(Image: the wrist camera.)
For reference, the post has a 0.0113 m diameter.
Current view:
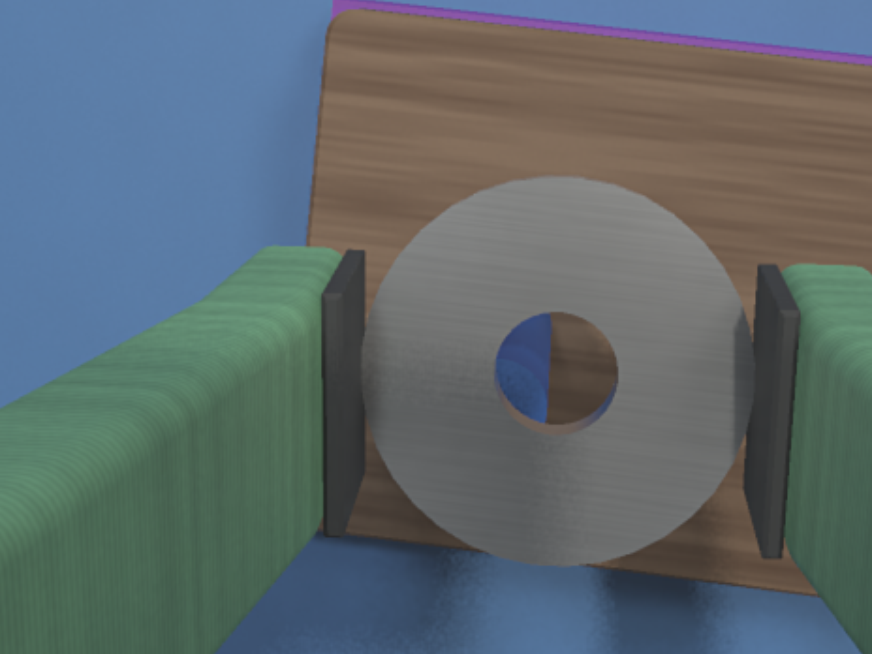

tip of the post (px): [497, 407]
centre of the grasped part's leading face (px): [556, 365]
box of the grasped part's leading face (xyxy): [367, 175, 749, 552]
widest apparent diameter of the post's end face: 99 px
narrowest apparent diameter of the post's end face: 95 px
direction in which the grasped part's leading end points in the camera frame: [0.07, -0.07, 0.99]
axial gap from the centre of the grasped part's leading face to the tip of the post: 16.1 mm
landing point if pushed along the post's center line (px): [557, 329]
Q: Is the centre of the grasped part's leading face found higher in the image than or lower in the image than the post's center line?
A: higher
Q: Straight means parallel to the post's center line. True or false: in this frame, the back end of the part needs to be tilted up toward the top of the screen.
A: False
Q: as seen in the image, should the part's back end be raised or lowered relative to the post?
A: it should be lowered.
